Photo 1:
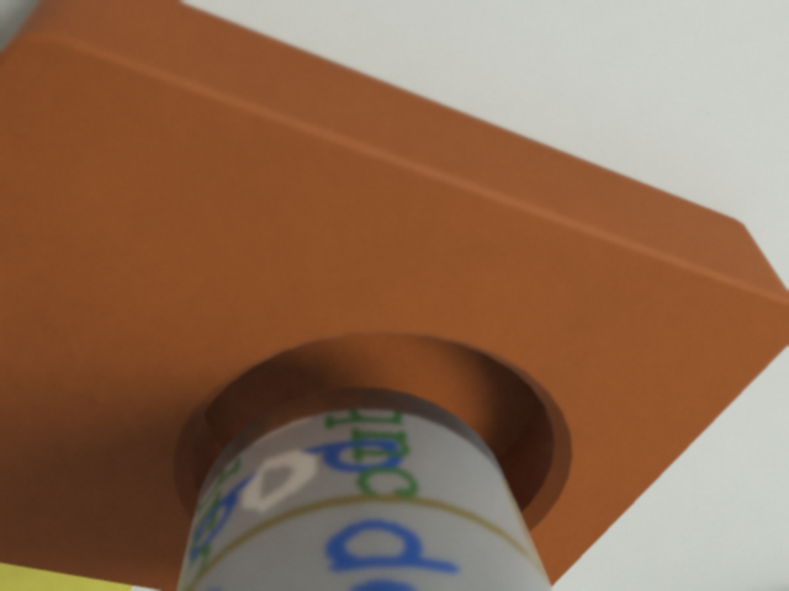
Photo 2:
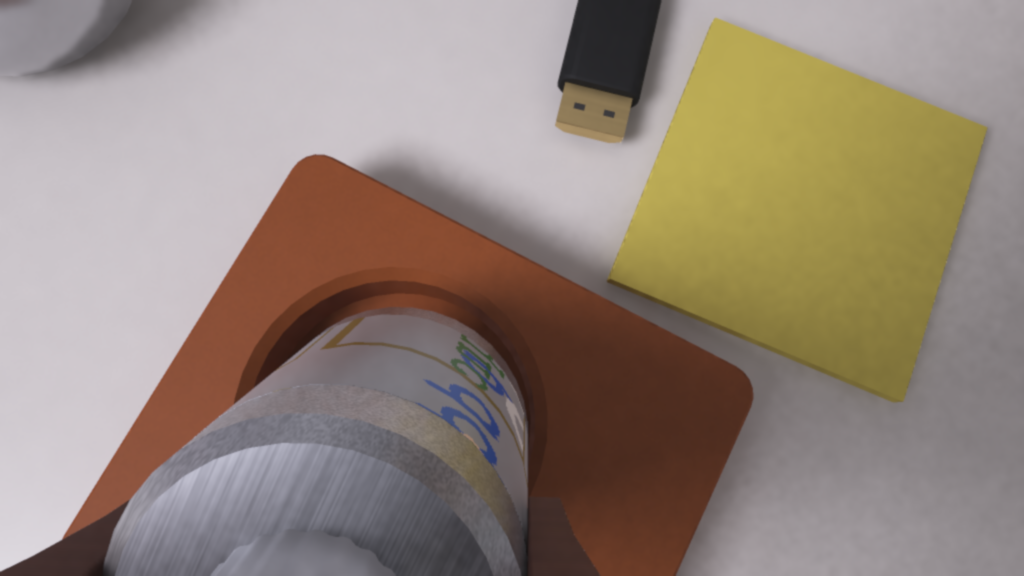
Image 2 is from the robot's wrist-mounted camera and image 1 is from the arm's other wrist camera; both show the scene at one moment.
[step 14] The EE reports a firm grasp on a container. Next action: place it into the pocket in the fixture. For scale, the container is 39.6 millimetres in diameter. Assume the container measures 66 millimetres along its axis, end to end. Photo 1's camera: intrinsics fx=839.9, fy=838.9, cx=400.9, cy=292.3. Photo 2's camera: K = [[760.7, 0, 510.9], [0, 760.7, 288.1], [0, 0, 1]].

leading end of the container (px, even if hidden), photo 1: (354, 522)
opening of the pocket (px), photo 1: (375, 478)
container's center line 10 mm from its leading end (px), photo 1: (359, 571)
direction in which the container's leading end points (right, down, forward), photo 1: [-0.10, -0.31, 0.94]
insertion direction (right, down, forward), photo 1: [-0.07, -0.63, 0.77]
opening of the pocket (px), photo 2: (391, 420)
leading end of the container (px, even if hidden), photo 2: (404, 425)
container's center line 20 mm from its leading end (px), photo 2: (380, 476)
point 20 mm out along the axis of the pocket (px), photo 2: (375, 415)
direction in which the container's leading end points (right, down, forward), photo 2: [0.02, -0.16, 0.99]
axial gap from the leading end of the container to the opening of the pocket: 7.5 mm
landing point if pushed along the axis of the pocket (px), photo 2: (408, 426)
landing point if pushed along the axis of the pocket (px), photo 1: (353, 474)

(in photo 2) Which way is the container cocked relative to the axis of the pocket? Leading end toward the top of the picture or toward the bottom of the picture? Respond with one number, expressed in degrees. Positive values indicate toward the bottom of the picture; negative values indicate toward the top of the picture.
-20.8

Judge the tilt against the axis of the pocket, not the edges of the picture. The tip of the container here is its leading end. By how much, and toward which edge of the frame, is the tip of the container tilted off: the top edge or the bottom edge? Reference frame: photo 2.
20.8° toward the top edge

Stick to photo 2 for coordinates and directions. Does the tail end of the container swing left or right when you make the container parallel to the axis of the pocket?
right

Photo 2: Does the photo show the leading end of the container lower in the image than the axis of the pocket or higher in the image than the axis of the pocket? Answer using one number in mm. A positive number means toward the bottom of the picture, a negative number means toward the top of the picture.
1.1

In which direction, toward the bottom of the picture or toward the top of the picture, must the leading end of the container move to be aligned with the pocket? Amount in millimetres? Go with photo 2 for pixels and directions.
1.1 mm up

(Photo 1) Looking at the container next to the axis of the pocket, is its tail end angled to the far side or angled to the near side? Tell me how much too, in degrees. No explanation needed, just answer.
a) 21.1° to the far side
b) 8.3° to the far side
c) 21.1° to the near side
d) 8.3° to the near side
c
